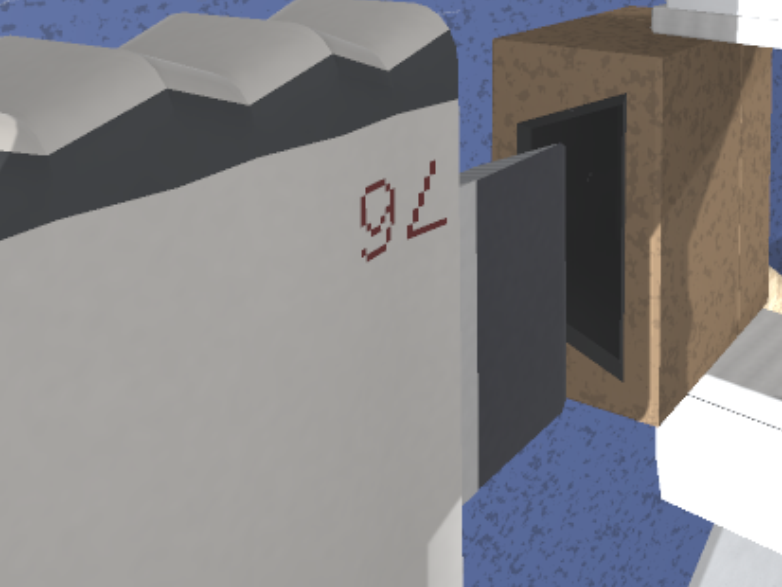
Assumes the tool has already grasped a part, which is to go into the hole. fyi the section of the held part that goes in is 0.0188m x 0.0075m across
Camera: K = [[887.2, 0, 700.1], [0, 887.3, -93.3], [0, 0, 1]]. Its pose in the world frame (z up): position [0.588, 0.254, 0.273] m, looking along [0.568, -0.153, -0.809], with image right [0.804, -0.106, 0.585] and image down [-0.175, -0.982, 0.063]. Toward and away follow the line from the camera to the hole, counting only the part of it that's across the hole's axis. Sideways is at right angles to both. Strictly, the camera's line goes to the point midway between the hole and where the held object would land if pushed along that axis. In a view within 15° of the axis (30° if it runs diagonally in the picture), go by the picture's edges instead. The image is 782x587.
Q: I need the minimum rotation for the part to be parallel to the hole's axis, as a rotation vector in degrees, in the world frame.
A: [0, 0, 0]
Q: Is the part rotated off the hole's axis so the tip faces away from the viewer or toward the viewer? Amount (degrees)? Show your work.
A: Tip at (524, 263)
30 mm back along its center line: (78, 540)
If it were straight, that would be at (78, 540)
The difference has a component of 0.0 px away from the viewer
At about 13.58 px/mm, that's 0.0 / 13.58 = 0.0 mm
Its rear end leans asin(0.0 / 30) = 0° that way
=> 0°
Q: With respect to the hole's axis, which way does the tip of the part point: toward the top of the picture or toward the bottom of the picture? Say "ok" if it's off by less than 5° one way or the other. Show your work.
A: Tip at (524, 263)
30 mm back along its center line: (78, 540)
If it were straight, that would be at (78, 540)
The difference has a component of 0.0 px toward the bottom of the picture
At about 25.4 px/mm, that's 0.0 / 25.4 = 0.0 mm
Its rear end leans asin(0.0 / 30) = 0° that way
=> ok
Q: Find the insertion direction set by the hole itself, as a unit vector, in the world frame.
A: [0.87, -0.16, -0.47]
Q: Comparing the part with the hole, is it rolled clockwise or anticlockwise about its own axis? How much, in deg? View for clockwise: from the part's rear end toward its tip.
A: anticlockwise, 1°
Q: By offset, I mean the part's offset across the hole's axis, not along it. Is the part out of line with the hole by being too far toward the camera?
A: Yes
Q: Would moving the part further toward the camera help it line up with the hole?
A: No
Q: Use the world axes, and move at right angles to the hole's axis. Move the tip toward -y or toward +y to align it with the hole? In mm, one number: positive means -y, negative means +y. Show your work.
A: Move toward the bottom of the picture ≈ -0.6 mm, along [0.14, -0.83, 0.53]
Move away from the viewer ≈ 1.7 mm, along [-0.48, -0.53, -0.70]
y: -0.6 × -0.83 + 1.7 × -0.53 = -0.4 mm
=> 0.4
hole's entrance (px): (569, 226)
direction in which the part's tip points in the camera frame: [0.44, -0.02, 0.90]
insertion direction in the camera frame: [0.44, -0.02, 0.90]
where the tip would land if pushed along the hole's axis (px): (587, 224)
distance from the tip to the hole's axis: 1.8 mm
